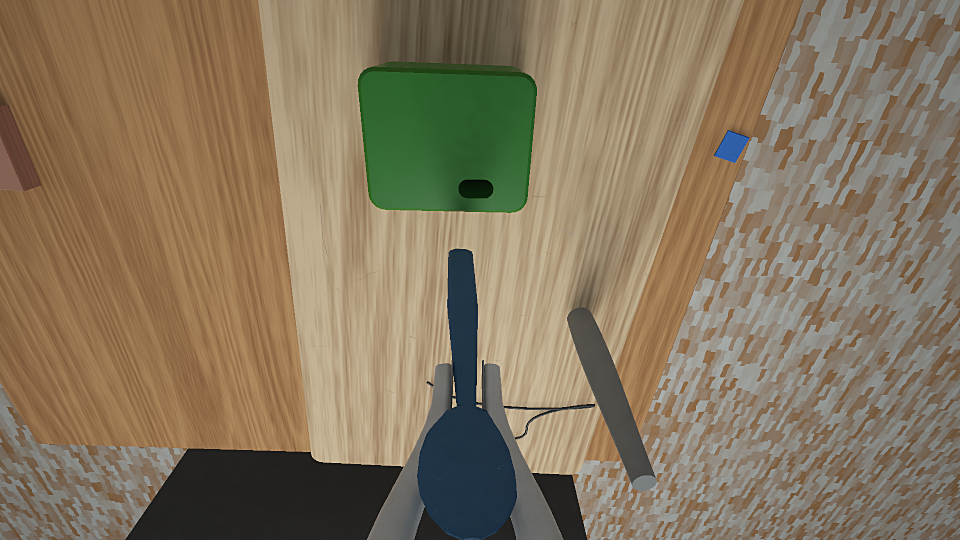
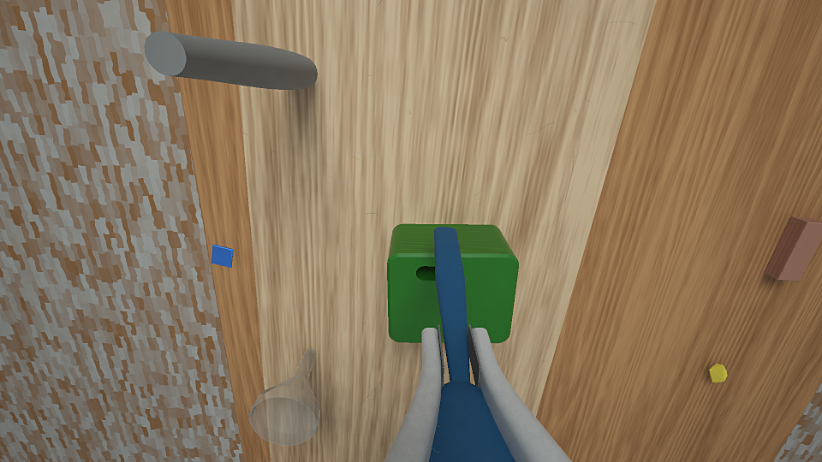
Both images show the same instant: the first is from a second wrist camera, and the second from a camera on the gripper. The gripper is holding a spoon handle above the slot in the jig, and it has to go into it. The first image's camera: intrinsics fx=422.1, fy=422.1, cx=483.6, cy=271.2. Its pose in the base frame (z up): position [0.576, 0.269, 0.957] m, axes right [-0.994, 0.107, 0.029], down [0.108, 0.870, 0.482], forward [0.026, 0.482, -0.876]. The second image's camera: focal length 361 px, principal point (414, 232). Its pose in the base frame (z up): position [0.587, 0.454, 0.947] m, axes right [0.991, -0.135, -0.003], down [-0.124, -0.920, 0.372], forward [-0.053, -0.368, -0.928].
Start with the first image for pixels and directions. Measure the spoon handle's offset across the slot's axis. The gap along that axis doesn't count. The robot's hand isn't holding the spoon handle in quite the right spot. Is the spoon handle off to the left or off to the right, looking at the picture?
It's off to the left.

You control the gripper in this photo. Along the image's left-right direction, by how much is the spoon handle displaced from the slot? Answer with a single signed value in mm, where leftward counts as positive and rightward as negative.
+8.1 mm

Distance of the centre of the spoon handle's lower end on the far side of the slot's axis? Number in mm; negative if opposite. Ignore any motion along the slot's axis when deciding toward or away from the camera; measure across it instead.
34.3

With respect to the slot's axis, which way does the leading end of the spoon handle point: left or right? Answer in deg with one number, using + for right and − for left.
-2

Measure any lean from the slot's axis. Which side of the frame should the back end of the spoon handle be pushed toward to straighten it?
Left

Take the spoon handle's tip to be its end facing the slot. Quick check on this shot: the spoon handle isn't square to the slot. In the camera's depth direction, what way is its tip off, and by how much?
Away from the camera, 2°

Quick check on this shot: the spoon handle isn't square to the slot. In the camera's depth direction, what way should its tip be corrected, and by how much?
Toward the camera, 2°
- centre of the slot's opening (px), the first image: (475, 189)
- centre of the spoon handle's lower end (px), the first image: (460, 251)
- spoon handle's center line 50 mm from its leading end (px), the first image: (462, 295)
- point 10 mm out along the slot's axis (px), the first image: (476, 195)
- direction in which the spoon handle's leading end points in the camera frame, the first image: [-0.07, -0.45, 0.89]
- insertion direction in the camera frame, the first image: [-0.03, -0.48, 0.88]
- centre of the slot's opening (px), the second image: (430, 273)
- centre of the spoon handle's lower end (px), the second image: (445, 229)
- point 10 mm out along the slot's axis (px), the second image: (431, 280)
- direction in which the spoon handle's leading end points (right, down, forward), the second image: [0.04, -0.40, 0.91]
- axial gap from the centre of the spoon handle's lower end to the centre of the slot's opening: 7.0 mm
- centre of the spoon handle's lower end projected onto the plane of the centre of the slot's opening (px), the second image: (444, 225)
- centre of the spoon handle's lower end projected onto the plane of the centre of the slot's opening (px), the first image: (460, 246)
